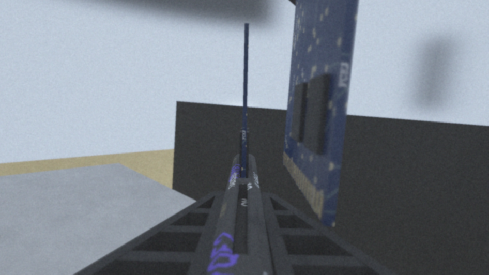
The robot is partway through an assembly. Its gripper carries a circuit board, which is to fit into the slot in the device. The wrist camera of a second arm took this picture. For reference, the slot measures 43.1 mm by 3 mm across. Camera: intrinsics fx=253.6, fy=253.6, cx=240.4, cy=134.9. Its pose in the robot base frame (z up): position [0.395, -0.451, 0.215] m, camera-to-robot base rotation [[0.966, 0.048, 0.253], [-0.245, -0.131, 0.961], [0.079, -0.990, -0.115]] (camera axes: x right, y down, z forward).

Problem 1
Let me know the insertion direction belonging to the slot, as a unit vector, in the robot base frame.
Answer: [0.06, -0.02, -1.00]
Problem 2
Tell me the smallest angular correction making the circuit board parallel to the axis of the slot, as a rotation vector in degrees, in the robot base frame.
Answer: [-1, -2, 0]
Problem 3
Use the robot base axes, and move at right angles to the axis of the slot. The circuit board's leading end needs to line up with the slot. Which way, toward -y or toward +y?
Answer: +y
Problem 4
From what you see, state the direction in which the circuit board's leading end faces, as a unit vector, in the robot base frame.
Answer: [0.02, 0.00, -1.00]
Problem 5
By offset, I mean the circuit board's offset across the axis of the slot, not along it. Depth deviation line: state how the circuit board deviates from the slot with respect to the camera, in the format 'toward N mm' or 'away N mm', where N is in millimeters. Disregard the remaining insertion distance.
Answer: toward 7 mm
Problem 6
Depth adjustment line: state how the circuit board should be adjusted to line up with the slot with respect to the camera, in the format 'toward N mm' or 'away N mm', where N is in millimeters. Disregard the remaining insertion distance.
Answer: away 7 mm
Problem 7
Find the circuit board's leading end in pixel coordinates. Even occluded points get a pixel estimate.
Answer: (299, 184)
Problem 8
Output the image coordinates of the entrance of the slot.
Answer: (242, 206)
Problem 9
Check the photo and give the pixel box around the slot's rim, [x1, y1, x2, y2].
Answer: [231, 182, 248, 252]
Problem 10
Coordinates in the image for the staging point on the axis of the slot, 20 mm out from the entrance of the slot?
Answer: (243, 131)
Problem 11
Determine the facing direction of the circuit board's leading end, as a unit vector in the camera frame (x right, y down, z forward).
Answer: [-0.06, 0.99, 0.12]
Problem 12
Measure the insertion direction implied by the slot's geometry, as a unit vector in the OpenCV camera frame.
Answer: [-0.02, 0.99, 0.11]
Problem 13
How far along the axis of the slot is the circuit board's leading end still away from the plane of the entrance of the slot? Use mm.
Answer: 9 mm
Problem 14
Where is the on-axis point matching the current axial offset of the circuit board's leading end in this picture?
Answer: (242, 173)
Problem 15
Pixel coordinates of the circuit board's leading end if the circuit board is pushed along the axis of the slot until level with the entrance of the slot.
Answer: (297, 222)
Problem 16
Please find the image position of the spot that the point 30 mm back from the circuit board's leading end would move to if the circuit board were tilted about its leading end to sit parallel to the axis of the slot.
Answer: (305, 48)
